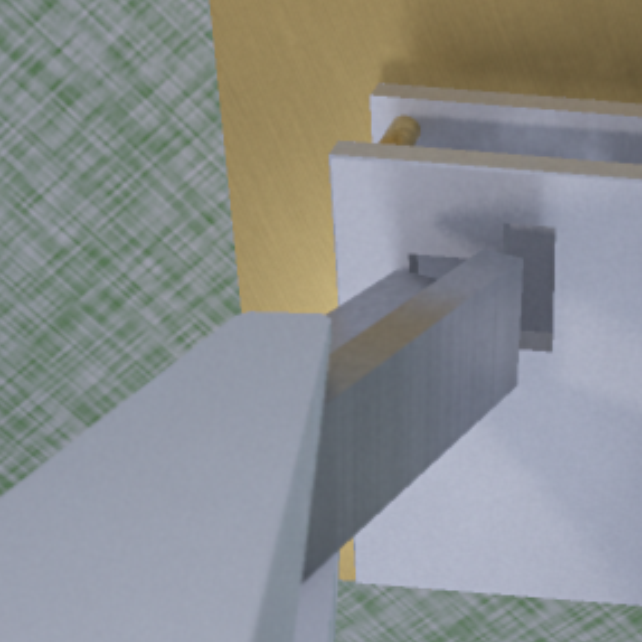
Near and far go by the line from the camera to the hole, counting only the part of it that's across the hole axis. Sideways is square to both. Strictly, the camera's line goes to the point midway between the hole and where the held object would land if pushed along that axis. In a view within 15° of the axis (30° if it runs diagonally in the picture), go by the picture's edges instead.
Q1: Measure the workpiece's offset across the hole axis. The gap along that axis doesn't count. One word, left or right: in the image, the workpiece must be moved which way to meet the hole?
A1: right

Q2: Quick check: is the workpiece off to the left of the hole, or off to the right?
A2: It's off to the left.

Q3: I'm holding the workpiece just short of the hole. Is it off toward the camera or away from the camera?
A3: It's off away from the camera.

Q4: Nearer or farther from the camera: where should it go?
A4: nearer

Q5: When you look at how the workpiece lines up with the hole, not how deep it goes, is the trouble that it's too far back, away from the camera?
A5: Yes

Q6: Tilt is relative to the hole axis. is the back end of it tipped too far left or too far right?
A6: left

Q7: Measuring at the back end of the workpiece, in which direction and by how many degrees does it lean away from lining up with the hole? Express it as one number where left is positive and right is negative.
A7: +19°

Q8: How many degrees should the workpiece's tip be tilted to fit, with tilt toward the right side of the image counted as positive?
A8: -19°
